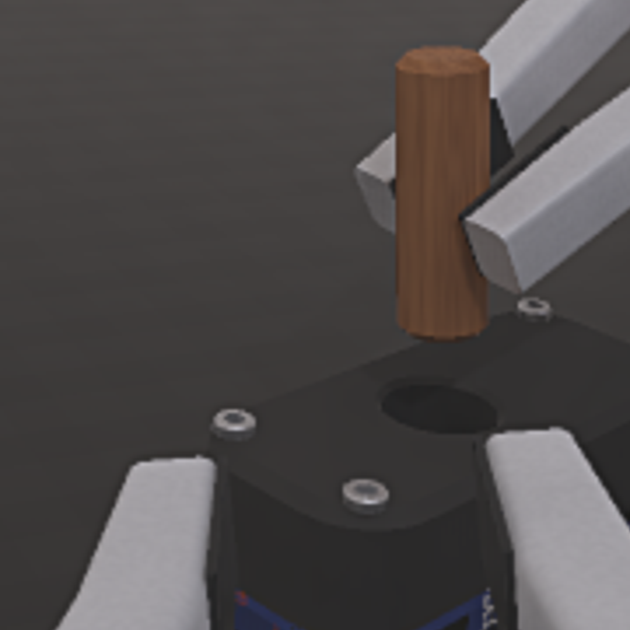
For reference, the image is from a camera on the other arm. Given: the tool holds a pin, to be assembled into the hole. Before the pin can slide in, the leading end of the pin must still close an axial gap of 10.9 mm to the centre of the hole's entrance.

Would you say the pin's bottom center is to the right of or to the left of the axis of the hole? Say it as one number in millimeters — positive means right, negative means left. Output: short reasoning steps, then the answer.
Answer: Bottom at (442, 330), hole at (440, 404)
Gap along the axis ≈ 10.9 mm
Pushed straight in, it lands at (434, 404)
Its miss has a component of 6.5 px left
Scale that way ≈ 7.29 px/mm
Offset = 6.5 / 7.29 = 0.9 mm
So: -0.9

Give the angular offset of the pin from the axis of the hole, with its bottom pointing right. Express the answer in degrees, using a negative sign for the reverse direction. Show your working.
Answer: Bottom at (442, 330)
30 mm back along its center line: (442, 116)
If it were straight, that would be at (466, 120)
The difference has a component of 24.3 px left
At about 7.56 px/mm, that's 24.3 / 7.56 = 3.2 mm
Its upper end leans asin(3.2 / 30) = 6° that way, so its bottom points right
So: 6
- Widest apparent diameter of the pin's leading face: 71 px
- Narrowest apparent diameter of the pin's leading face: 25 px
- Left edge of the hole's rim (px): (382, 396)
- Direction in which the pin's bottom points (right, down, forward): [0.02, 0.98, 0.18]
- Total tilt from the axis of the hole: 6 deg
